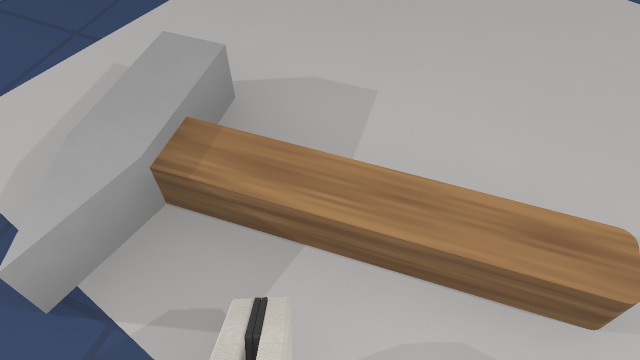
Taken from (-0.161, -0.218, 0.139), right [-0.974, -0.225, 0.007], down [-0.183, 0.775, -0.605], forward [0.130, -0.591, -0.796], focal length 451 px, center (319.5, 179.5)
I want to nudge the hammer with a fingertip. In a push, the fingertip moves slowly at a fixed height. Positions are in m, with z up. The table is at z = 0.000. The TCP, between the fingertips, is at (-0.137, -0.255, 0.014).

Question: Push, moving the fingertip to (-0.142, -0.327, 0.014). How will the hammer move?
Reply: It slides, and turns counterclockwise by about 30° (seen from above).

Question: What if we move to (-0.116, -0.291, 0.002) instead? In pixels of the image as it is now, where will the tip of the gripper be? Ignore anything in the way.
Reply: (240, 231)
